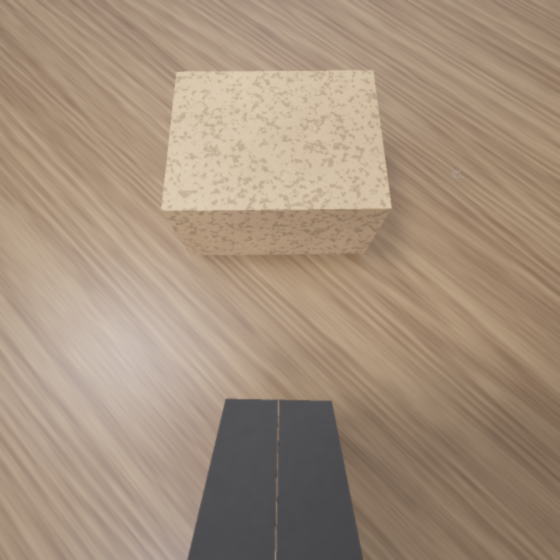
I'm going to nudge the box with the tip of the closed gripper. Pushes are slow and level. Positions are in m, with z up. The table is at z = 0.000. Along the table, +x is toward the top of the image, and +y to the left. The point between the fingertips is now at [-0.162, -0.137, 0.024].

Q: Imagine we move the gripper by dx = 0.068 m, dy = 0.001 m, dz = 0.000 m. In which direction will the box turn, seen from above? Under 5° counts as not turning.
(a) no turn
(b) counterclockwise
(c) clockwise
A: a

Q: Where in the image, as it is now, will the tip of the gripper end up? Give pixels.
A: [274, 192]

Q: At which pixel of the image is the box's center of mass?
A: [276, 168]
